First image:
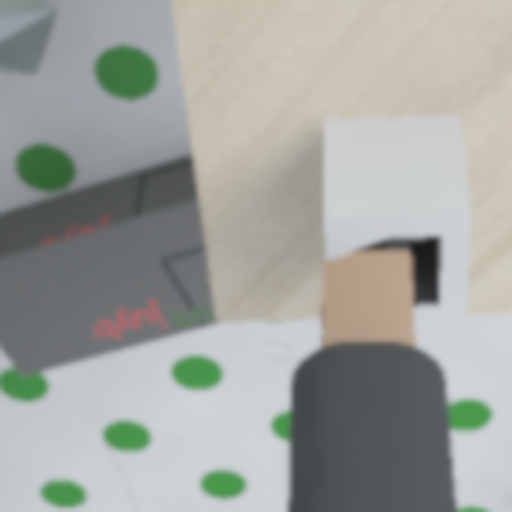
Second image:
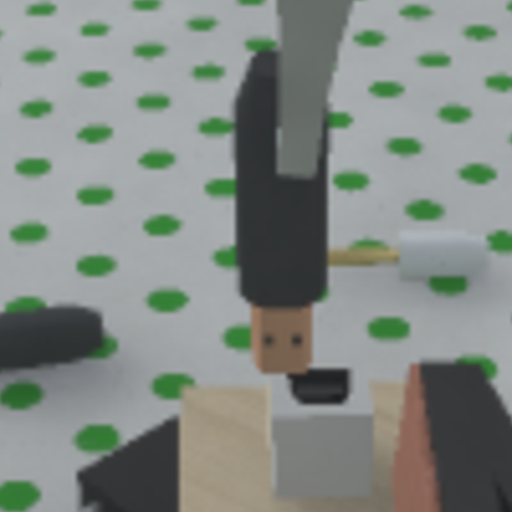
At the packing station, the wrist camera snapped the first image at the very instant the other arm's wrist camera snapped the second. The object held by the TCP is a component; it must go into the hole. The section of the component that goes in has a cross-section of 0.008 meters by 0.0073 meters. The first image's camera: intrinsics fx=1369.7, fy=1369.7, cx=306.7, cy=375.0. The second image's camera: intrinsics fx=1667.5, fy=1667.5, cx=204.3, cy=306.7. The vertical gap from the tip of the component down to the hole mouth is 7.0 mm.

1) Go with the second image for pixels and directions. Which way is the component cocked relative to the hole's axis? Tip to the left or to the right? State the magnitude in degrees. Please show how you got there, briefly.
Tip at (282, 359)
20 mm back along its center line: (281, 231)
If it were straight, that would be at (281, 231)
The difference has a component of 0.0 px to the left
At about 7.97 px/mm, that's 0.0 / 7.97 = 0.0 mm
Its tail end leans asin(0.0 / 20) = 0° that way
Answer: 0°
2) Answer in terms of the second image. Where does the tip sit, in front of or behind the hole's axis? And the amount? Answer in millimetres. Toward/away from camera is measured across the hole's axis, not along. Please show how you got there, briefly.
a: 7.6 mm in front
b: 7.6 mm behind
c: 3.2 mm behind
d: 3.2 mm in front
The second image: tip at (282, 359), hole at (320, 386)
The first image: tip at (364, 284), hole at (397, 273)
Let g be the gap along the axis, d the offset away from the second image's camera, and s the offset to the right in the second image
s ≈ -5.0 mm
In the second image it looks 3.5 mm out along the axis: 0.79 g + 0.61 d + 0.01 s = 3.5
In the first image it looks -2.8 mm across the axis (right is positive): 1.0 d - 0.09 s = -2.8
Solving: g = 7.0 mm, d = -3.2 mm
Answer: d
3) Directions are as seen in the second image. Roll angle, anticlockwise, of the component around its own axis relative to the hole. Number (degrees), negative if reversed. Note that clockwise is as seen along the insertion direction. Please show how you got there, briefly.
Across its tip, its midline runs from (252, 359) to (312, 359)
Matched to the hole, that would run from (252, 360) to (312, 358)
So it's rolled about 2° clockwise
Answer: -2
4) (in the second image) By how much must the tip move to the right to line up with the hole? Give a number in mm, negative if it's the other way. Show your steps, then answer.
Tip at (282, 359), hole at (320, 386)
Gap along the axis ≈ 7.0 mm
Pushed straight in, it lands at (282, 401)
Its miss has a component of 37.2 px to the left
Scale that way ≈ 7.39 px/mm
Offset = 37.2 / 7.39 = 5.0 mm
Answer: +5.0
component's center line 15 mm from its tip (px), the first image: (368, 416)
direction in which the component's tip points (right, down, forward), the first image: [0.01, -0.73, 0.69]
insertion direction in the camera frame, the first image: [0.01, -0.73, 0.69]
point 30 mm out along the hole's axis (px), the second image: (322, 197)
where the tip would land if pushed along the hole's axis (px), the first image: (363, 230)
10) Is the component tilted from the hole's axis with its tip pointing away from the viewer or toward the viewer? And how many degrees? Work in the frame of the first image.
0°
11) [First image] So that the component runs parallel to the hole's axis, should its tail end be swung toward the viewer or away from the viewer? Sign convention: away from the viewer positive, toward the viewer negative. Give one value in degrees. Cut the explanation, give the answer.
0
